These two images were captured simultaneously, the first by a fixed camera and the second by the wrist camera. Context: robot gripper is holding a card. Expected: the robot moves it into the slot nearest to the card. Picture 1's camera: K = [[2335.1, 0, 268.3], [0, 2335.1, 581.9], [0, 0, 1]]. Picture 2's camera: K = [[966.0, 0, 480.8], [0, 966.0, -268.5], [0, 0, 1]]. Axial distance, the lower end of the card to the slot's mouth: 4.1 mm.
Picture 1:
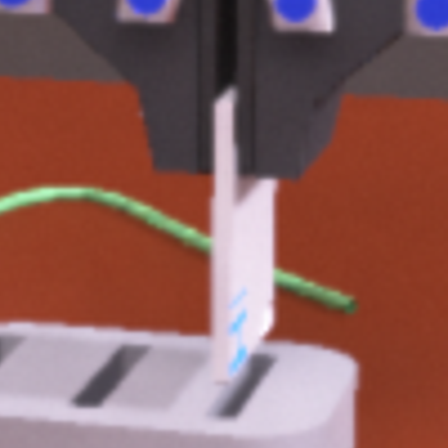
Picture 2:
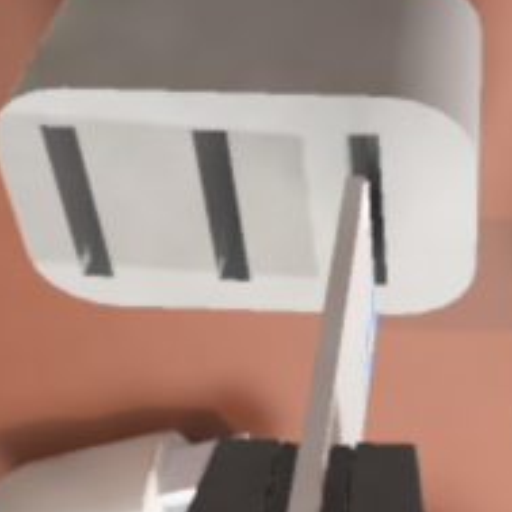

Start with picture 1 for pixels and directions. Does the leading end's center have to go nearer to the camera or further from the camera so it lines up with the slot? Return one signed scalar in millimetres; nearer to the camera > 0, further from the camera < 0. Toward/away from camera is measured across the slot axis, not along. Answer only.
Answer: -0.2
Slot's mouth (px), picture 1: [242, 385]
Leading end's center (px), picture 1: [242, 352]
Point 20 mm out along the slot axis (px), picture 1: [245, 220]
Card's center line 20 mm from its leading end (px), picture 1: [245, 186]
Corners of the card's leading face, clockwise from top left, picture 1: [254, 323], [271, 324], [229, 383], [212, 382]
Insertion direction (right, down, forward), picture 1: [-0.02, 0.92, 0.38]
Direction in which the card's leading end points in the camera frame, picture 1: [-0.02, 0.92, 0.39]
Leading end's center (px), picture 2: [361, 249]
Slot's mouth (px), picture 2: [366, 213]
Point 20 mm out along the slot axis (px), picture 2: [338, 407]
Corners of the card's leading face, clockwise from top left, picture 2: [345, 174], [366, 175], [376, 316], [357, 315]
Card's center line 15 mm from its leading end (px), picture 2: [340, 399]
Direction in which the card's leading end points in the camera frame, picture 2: [0.03, -0.47, 0.88]
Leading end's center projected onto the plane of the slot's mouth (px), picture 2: [366, 214]
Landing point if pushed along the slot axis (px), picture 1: [242, 385]
